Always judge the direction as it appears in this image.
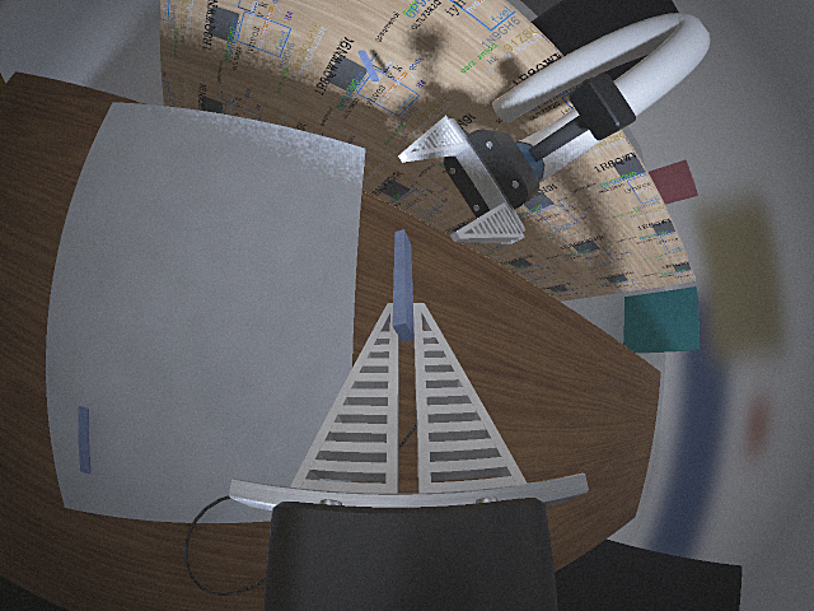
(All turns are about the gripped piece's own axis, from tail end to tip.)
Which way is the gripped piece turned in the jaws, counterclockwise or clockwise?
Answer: Counterclockwise
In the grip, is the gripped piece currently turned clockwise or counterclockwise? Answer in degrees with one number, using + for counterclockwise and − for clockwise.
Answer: 19
